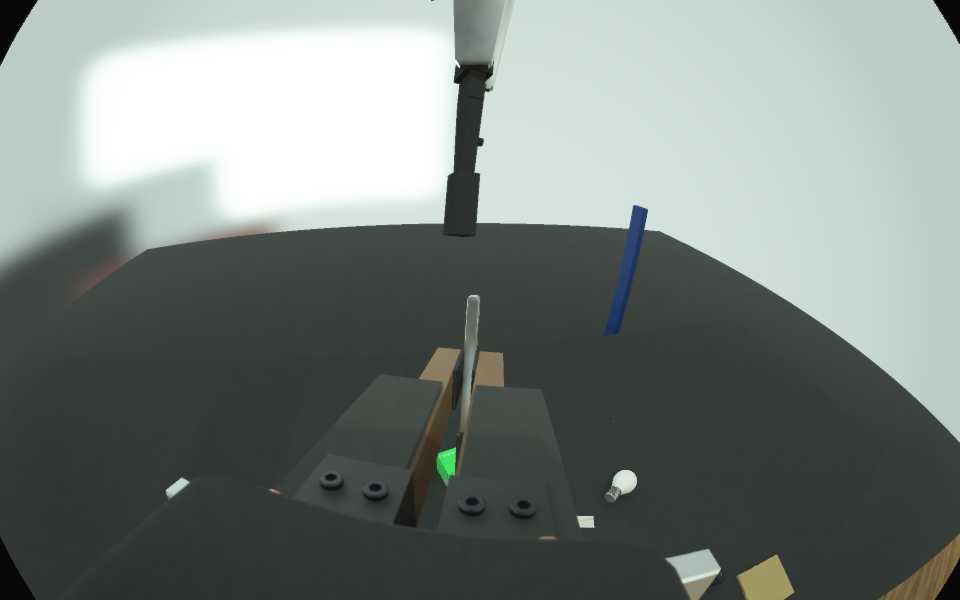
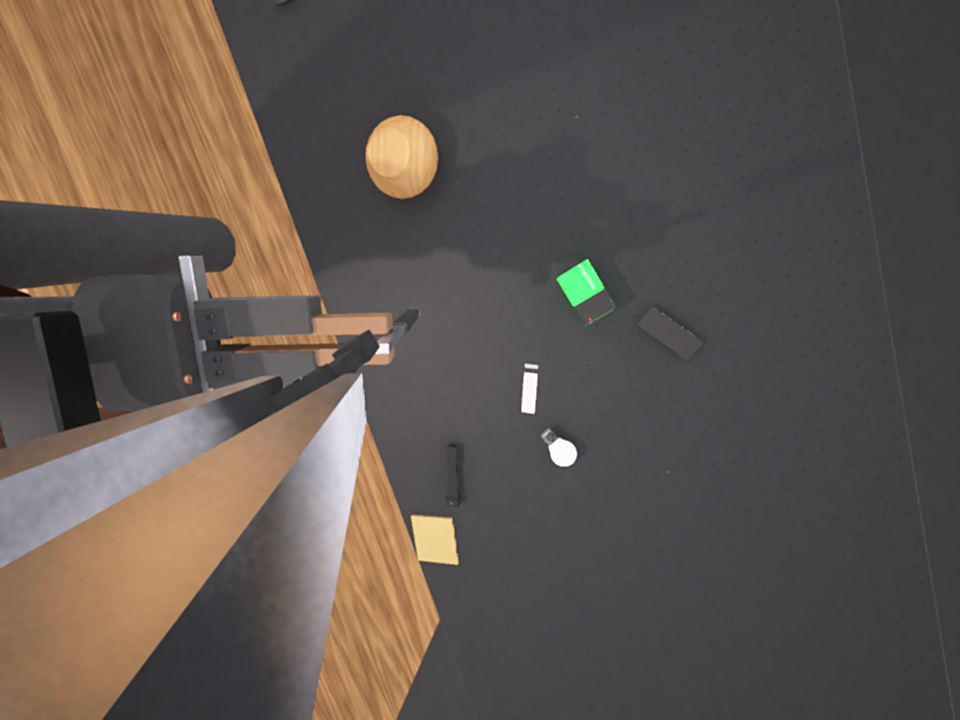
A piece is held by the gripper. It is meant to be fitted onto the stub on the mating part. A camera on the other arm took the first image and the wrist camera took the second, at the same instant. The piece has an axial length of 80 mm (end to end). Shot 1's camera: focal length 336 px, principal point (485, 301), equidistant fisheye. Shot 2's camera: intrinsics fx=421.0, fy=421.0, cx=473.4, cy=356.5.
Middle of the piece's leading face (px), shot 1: (458, 235)
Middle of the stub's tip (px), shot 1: (474, 295)
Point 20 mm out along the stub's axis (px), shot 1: (477, 246)
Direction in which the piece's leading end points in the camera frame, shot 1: [-0.07, 0.99, 0.12]
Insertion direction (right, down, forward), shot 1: [-0.07, 0.98, 0.16]
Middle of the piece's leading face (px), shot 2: (363, 344)
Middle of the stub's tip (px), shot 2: (380, 349)
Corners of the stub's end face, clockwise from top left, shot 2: (374, 345), (386, 345), (387, 352), (374, 353)
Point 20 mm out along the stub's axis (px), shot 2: (372, 358)
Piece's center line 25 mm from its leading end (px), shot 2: (351, 357)
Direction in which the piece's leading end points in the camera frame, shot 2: [-0.06, -0.23, 0.97]
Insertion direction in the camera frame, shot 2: [-0.02, -0.23, 0.97]
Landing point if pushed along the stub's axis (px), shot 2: (374, 335)
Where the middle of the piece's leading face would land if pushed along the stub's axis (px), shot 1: (455, 295)
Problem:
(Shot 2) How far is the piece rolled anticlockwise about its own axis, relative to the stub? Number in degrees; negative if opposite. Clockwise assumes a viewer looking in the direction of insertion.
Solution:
27.6
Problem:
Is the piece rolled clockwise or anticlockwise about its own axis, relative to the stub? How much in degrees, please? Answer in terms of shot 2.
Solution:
27.6 deg anticlockwise
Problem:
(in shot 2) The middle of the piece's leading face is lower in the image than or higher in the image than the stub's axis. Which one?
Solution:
Higher
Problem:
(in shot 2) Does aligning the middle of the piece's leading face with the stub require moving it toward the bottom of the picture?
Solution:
Yes
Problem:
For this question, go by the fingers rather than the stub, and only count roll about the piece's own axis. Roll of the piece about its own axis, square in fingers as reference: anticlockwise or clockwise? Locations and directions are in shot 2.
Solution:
Anticlockwise
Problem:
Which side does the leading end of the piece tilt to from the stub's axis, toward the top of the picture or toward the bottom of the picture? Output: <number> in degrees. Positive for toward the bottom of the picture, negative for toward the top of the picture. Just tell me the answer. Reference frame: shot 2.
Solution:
0.1
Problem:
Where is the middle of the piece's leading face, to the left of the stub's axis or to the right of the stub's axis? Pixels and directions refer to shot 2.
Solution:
Left
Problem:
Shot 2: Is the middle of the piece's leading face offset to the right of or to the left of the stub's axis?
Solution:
Left
